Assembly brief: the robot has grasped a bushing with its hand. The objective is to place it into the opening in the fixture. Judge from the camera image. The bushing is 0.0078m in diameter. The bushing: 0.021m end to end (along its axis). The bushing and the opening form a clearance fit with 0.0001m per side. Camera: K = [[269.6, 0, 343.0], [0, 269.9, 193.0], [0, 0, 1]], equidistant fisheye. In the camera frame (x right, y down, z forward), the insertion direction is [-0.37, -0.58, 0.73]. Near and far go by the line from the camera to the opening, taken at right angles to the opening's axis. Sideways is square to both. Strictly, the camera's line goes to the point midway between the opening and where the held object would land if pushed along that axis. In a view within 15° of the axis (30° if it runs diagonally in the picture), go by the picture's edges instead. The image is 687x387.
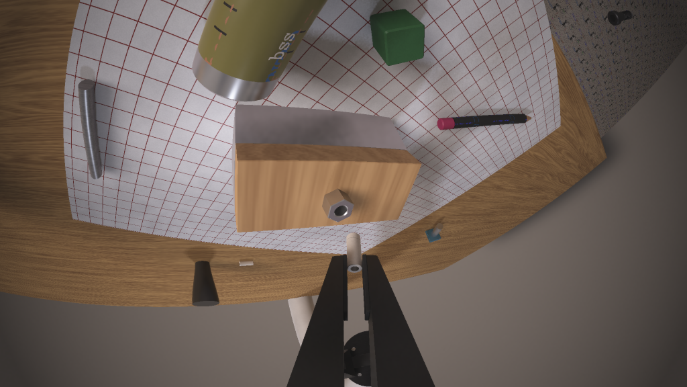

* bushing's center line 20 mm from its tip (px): [354, 266]
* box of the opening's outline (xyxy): [334, 206, 347, 216]
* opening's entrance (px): [341, 211]
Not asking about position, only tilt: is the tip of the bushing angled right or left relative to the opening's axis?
right
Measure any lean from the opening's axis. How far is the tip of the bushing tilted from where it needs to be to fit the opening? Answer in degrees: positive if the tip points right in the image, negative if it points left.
+20°
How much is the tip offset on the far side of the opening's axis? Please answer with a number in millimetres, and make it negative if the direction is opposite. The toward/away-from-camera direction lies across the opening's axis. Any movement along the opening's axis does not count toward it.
4.3
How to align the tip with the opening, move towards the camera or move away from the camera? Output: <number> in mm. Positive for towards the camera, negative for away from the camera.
4.3
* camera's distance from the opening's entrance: 16.1 cm
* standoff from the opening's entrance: 18.1 mm
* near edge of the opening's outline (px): [338, 207]
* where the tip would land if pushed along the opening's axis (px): [341, 216]
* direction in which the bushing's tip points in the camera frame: [-0.01, -0.64, 0.77]
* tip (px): [353, 237]
